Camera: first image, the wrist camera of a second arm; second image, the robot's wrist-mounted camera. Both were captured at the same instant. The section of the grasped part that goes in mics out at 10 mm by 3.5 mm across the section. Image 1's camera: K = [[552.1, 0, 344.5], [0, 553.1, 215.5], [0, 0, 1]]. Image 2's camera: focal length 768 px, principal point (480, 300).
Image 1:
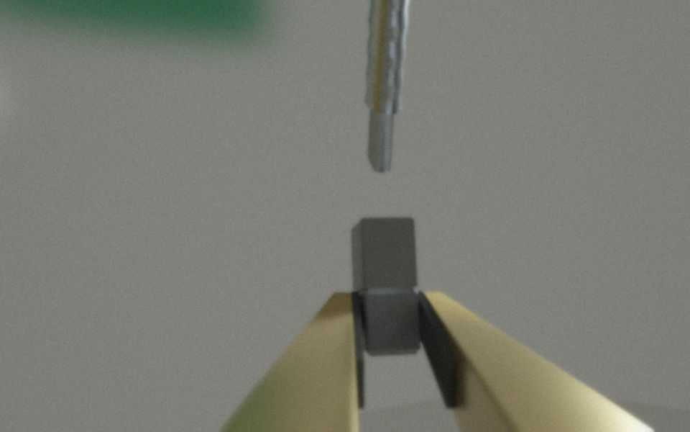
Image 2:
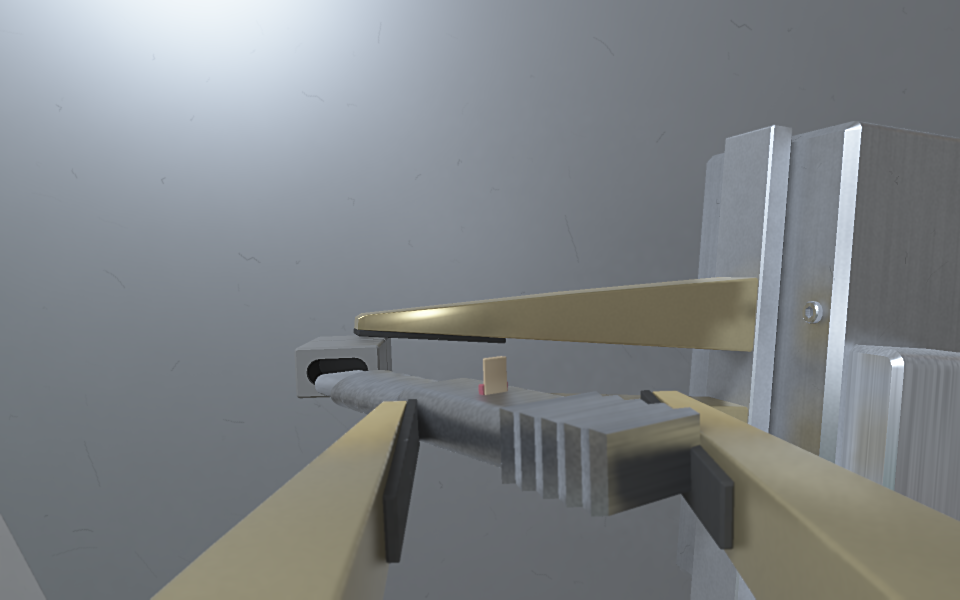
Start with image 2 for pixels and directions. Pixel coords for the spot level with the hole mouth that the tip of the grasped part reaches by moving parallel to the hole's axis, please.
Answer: (349, 372)
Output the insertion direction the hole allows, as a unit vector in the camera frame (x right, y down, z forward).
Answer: [-0.02, -0.05, 1.00]
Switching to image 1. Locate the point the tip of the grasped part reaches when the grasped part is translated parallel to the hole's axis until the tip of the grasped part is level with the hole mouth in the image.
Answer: (381, 221)
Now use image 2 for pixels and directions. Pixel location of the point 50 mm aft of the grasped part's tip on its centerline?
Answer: (515, 426)
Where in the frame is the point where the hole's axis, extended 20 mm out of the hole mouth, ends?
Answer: (317, 389)
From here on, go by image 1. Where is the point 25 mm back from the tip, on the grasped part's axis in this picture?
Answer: (387, 24)
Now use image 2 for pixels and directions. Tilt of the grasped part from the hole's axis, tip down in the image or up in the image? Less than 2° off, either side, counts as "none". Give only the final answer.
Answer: none
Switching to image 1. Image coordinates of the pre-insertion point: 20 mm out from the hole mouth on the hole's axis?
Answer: (376, 121)
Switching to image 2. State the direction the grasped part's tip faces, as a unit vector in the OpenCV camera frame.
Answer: [-0.58, -0.02, 0.81]
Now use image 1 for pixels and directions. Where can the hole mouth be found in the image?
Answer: (380, 222)
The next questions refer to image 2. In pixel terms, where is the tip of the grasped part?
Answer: (340, 381)
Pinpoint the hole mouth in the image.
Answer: (337, 372)
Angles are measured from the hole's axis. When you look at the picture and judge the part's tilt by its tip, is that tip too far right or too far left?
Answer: The tip is too far left.
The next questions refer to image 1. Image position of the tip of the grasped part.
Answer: (378, 163)
